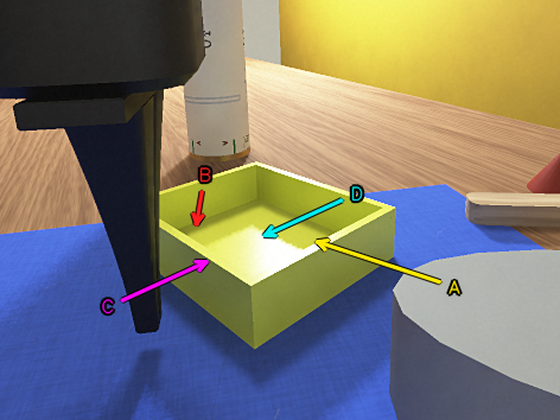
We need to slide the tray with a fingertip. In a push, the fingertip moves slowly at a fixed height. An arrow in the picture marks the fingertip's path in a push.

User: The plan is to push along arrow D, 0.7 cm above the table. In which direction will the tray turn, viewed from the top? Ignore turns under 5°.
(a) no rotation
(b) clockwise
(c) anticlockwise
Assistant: a

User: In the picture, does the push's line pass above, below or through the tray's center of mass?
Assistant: Through it

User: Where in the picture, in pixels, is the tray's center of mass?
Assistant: [256, 237]

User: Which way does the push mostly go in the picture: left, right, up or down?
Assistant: left
